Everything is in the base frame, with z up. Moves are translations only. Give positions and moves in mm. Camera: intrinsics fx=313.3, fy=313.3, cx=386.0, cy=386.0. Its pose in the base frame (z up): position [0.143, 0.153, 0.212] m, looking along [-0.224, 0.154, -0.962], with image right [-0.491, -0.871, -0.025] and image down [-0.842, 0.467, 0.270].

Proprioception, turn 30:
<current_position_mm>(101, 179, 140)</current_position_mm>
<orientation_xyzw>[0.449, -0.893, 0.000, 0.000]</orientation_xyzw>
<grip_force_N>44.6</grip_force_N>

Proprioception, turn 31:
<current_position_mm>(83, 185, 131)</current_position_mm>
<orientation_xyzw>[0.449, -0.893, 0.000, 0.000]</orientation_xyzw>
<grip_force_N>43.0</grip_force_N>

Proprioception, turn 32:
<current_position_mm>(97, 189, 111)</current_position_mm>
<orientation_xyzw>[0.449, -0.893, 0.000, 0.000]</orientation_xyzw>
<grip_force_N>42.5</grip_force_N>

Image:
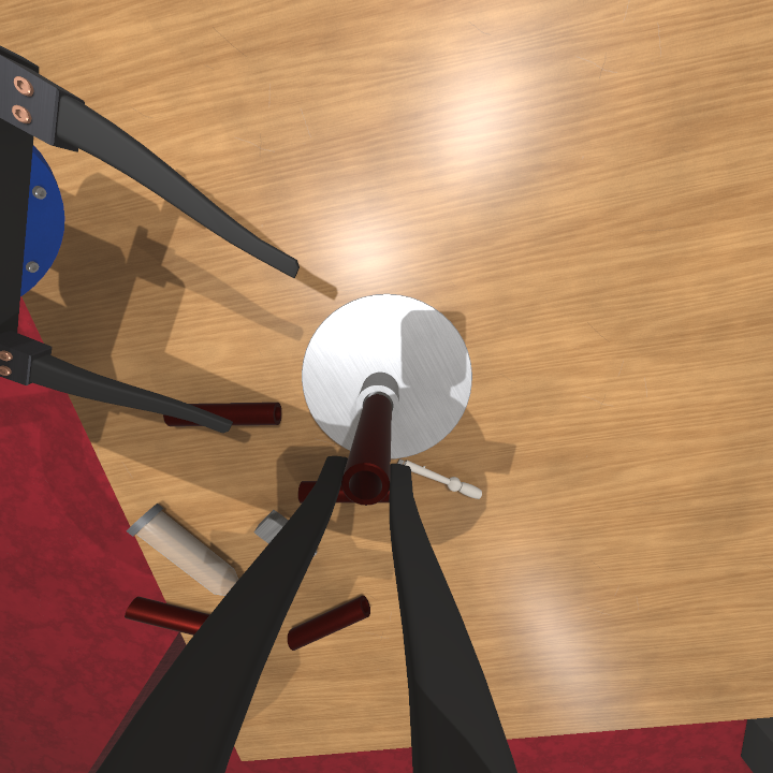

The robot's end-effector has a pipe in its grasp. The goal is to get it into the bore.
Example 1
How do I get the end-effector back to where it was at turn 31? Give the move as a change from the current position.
(-14, -4, 20)
